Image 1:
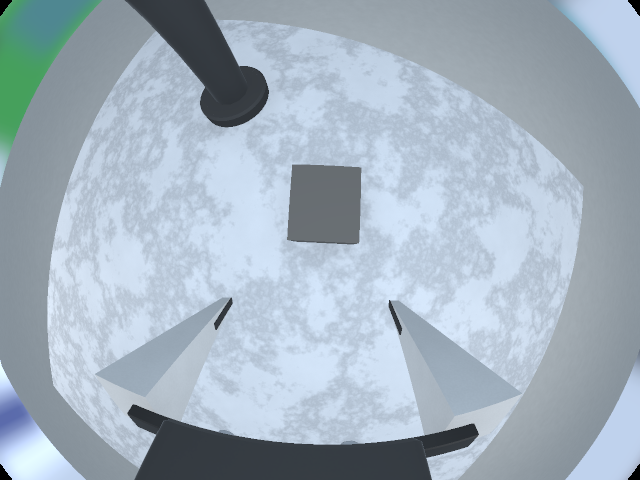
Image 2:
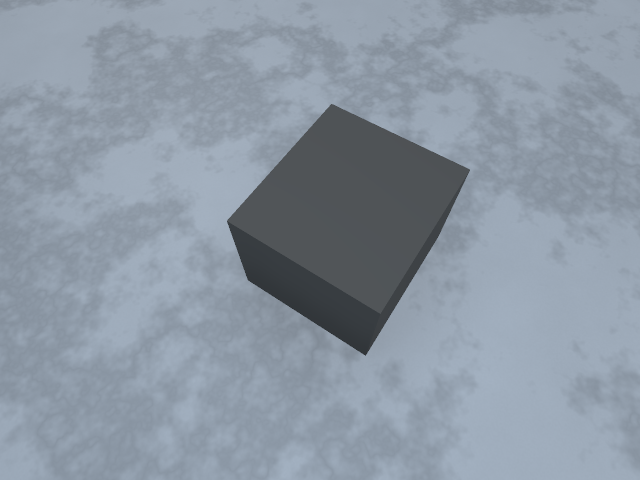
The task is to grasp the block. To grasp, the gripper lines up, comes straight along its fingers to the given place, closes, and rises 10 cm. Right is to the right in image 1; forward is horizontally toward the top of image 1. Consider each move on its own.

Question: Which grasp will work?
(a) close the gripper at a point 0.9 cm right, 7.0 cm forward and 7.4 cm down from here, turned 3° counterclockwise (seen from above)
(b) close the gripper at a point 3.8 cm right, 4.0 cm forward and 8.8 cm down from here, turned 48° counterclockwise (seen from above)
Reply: (a)

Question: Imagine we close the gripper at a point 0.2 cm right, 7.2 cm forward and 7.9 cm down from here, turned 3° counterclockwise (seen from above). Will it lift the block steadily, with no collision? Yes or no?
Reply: Yes

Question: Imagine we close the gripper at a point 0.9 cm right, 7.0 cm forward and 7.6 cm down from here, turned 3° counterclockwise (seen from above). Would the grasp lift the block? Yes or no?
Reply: Yes

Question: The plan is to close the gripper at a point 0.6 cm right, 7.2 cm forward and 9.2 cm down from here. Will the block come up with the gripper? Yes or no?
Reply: Yes

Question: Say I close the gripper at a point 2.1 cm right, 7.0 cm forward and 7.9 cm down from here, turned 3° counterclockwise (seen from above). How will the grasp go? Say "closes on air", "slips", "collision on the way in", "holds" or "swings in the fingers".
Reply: holds

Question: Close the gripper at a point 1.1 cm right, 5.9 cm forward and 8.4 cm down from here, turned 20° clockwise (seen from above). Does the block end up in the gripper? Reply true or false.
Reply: true

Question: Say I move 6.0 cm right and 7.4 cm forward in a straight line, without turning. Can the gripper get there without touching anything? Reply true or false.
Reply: true
